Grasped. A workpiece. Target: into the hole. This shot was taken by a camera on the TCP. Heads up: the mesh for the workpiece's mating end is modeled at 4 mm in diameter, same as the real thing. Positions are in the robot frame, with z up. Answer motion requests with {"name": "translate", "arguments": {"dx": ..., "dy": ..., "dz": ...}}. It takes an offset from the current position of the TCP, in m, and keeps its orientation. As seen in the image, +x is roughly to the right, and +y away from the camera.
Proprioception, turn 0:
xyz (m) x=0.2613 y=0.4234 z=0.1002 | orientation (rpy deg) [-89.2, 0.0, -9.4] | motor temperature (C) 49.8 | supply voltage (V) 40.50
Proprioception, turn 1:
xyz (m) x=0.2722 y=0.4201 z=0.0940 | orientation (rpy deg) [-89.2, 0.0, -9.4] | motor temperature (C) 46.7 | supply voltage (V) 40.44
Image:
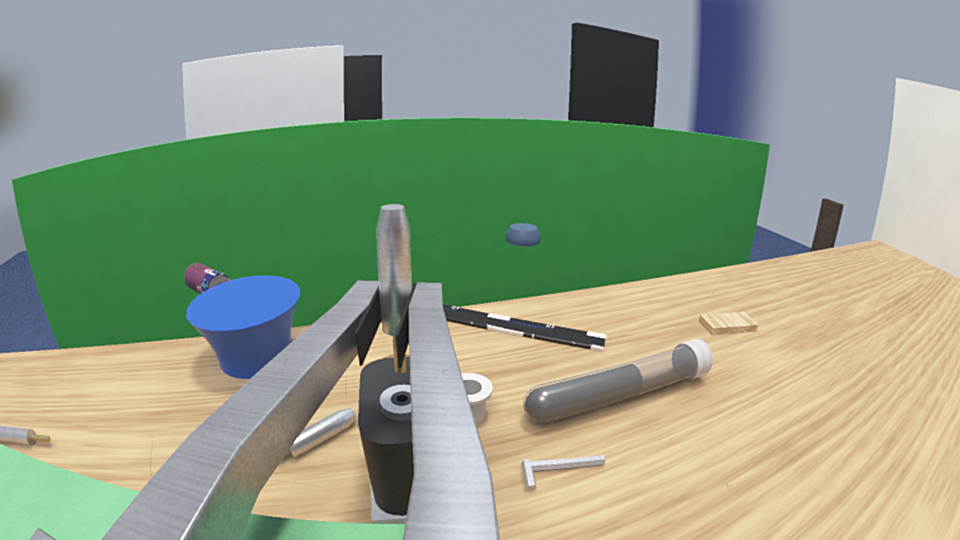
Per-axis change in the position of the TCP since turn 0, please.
x=0.0109 y=-0.0033 z=-0.0062

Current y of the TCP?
0.4201

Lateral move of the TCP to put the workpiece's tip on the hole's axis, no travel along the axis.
{"name": "translate", "arguments": {"dx": -0.0004, "dy": -0.0007, "dz": 0.0000}}
